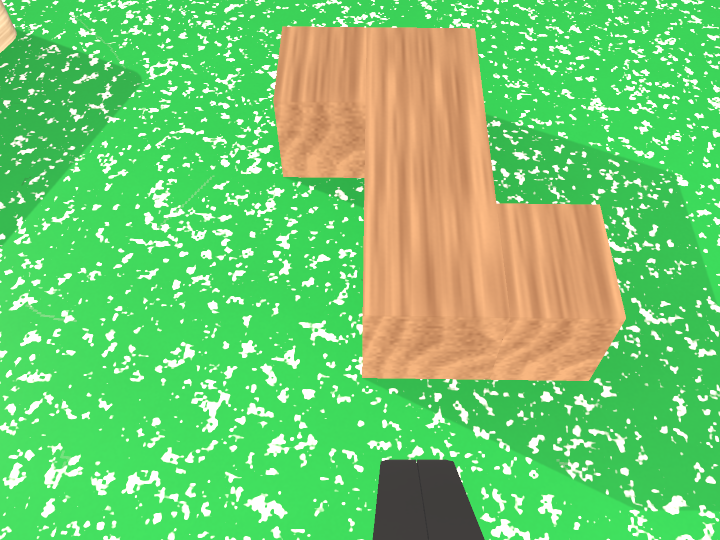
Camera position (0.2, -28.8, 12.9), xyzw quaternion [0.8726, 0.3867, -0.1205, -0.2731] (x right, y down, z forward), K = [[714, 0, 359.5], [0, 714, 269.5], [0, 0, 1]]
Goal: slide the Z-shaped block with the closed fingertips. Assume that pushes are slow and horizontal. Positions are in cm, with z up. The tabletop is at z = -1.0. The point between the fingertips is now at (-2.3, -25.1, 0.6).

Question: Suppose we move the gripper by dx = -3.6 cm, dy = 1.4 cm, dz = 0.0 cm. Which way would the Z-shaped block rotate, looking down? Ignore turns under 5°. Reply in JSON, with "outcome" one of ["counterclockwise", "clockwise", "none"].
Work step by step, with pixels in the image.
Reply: The push goes from (416, 468) to (340, 297).
In the image, it goes mostly up.
The center of mass is at (423, 189). Projected to the push's height, it's at (423, 180).
The push's line passes left of the center of mass.
Pushing up, left of the center of mass, turns it clockwise.
Answer: {"outcome": "clockwise"}
